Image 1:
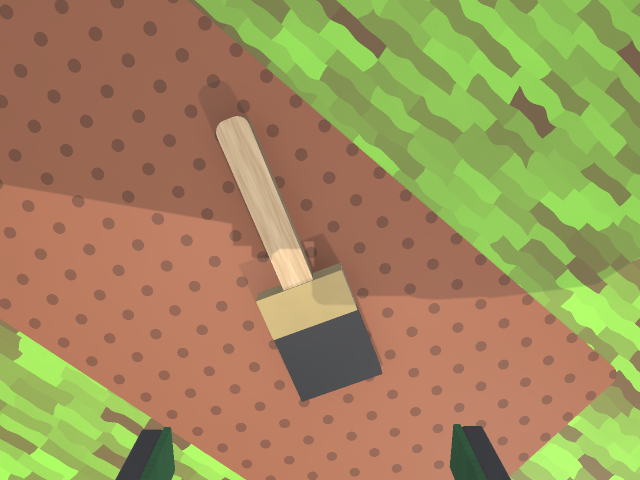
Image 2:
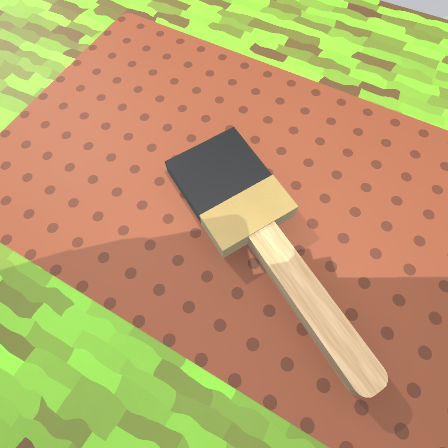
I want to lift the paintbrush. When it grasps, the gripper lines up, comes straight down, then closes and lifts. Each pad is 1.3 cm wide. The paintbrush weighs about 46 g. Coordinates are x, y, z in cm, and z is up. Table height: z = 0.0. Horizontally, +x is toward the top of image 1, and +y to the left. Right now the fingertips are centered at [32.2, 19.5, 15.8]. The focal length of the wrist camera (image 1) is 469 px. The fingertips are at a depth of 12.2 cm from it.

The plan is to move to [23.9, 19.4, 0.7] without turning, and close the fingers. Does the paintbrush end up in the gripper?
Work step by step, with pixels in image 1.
Open fingertips: [255, 393] and [371, 392]
Their height above the table: 0.7 cm
Way in: clear.
The fingers overlap it by 0.5 cm from their tips.
They meet a corner or a slope.
That's too steep for friction to hold.
Answer: No.
